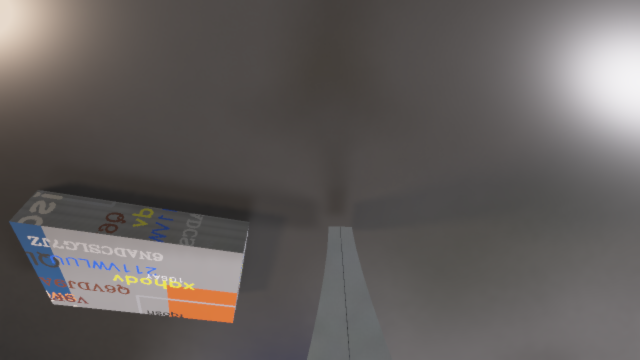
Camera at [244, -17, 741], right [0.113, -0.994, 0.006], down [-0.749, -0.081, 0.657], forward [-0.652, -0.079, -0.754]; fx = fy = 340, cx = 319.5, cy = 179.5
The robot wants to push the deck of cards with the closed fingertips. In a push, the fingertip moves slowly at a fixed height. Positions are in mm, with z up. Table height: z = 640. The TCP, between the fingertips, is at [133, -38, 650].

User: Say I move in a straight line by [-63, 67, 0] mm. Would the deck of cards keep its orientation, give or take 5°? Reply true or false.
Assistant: false

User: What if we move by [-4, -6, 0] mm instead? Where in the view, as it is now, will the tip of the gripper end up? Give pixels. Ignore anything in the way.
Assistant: [351, 244]

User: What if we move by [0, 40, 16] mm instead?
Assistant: [234, 263]

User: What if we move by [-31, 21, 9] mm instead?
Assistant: [284, 293]
